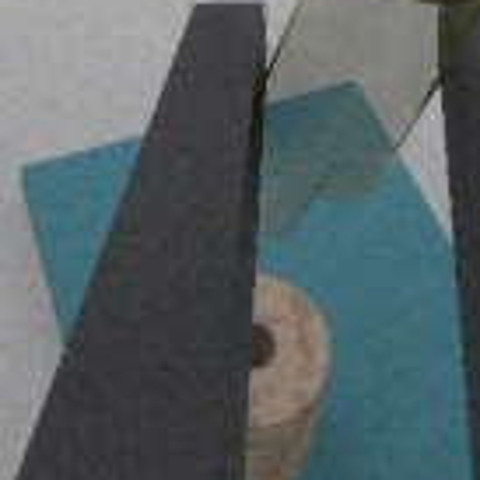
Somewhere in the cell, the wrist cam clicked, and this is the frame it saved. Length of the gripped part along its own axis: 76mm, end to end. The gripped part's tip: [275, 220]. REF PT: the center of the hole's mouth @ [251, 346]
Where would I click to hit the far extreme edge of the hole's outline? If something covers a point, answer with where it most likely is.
[255, 322]
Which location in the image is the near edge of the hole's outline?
[247, 370]
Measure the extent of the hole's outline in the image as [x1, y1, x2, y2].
[226, 322, 276, 370]
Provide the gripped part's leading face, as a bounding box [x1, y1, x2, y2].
[255, 201, 295, 240]
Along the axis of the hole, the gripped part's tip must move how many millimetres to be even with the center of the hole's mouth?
27 mm
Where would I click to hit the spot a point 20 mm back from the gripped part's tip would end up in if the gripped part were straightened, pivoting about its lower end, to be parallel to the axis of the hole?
[299, 78]
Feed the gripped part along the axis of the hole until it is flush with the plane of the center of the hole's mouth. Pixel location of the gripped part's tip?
[249, 375]
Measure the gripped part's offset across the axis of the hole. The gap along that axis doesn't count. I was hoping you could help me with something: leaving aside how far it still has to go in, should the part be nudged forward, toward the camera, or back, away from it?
back
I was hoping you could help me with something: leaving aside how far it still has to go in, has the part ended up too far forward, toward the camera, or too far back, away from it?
forward
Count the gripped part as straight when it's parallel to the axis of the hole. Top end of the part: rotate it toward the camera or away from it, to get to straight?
Away
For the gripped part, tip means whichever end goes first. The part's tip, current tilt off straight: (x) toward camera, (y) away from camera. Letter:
y
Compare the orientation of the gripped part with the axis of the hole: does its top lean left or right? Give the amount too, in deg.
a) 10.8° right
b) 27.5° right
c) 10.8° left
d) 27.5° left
a
